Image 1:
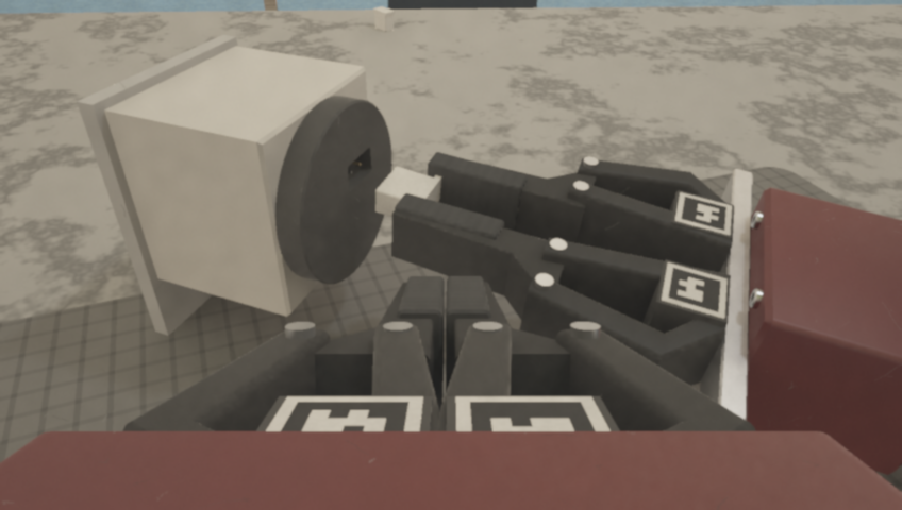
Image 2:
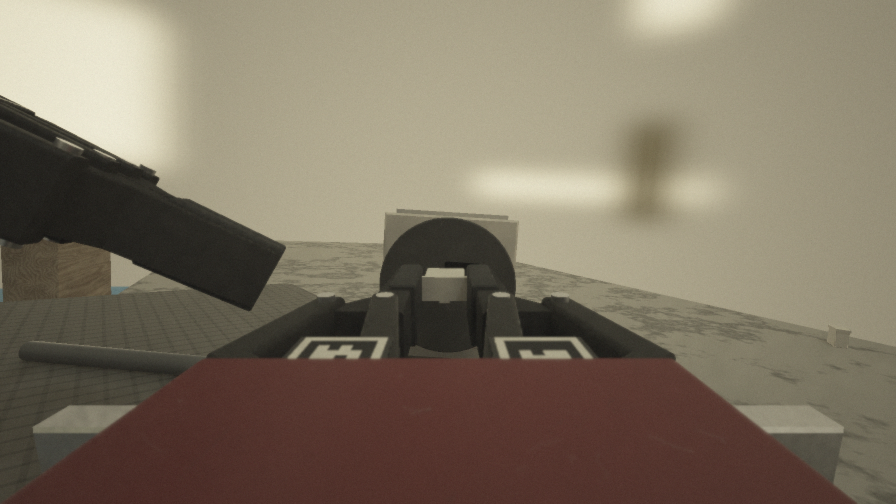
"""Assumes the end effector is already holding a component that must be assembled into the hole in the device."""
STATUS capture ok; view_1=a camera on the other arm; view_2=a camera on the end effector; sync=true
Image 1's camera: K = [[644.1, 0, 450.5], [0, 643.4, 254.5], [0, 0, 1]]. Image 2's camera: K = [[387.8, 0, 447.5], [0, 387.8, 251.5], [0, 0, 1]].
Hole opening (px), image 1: (360, 168)
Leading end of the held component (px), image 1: (385, 188)
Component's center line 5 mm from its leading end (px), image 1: (400, 193)
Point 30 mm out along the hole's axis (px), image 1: (446, 187)
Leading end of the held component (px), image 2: (445, 278)
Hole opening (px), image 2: (461, 272)
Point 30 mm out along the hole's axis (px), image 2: (463, 284)
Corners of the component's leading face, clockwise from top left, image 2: (427, 268), (464, 268), (464, 288), (427, 288)
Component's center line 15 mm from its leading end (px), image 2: (444, 289)
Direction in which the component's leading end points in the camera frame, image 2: [0.02, -0.20, 0.98]
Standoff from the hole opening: 12.4 mm
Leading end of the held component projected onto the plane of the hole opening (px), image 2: (446, 273)
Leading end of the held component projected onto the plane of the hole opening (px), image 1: (350, 180)
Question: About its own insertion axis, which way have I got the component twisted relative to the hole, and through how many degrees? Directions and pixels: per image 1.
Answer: Counterclockwise, through 4 degrees.
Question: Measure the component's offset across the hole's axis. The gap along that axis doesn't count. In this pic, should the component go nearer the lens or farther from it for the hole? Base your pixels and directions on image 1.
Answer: Farther
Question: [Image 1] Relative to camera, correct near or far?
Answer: Far
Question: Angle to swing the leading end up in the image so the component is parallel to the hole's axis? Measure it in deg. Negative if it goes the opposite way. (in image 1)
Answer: -5
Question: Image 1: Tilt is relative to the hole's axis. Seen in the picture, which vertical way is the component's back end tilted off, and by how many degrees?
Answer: Down, 5°
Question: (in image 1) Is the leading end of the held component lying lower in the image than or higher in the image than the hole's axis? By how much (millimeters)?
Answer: Lower, 4.4 mm
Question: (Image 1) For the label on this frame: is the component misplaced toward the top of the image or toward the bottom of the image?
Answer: Bottom
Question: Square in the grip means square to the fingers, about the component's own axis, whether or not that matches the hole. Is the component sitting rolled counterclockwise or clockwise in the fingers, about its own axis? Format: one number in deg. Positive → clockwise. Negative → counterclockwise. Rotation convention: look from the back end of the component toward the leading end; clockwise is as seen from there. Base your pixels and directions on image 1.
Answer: 0
